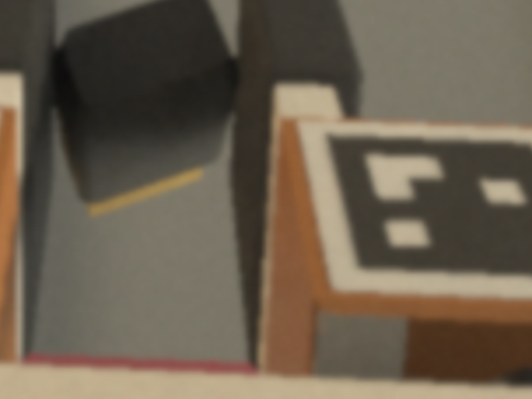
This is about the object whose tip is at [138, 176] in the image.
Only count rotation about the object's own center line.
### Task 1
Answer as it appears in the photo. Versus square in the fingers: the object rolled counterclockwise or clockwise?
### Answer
counterclockwise
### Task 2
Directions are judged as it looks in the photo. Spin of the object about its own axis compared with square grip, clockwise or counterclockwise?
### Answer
counterclockwise
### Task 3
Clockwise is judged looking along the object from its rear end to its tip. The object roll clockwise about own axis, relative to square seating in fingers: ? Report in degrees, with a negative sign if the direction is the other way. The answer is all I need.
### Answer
-21
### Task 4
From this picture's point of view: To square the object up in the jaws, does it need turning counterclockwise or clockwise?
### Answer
clockwise
